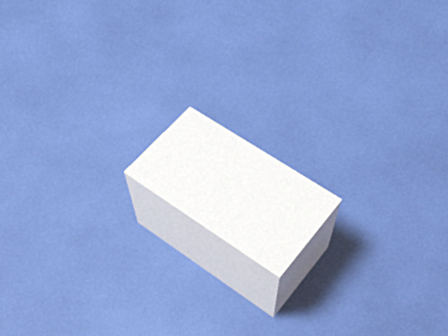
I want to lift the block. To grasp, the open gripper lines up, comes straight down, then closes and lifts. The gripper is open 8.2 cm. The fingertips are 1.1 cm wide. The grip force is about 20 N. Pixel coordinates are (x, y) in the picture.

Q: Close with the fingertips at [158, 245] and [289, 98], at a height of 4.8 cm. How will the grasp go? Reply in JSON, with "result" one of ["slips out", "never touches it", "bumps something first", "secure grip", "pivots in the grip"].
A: {"result": "never touches it"}
